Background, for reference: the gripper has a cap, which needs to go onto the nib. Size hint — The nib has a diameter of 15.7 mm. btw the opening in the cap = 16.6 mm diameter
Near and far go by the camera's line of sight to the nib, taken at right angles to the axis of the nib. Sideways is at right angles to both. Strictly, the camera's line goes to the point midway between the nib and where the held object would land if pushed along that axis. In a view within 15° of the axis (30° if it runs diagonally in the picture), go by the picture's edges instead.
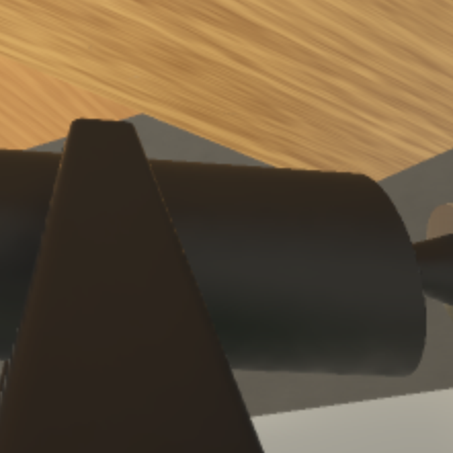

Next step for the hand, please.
It's lined up and straight, so push it straight on.
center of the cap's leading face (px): [377, 267]
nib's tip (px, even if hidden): [409, 269]
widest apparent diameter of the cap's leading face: 209 px
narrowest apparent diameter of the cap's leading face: 77 px
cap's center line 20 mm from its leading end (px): [226, 258]
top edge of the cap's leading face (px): [357, 173]
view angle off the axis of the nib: 59°

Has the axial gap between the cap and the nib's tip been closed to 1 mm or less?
no
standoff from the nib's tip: 4.4 mm
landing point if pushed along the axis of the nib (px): [409, 269]
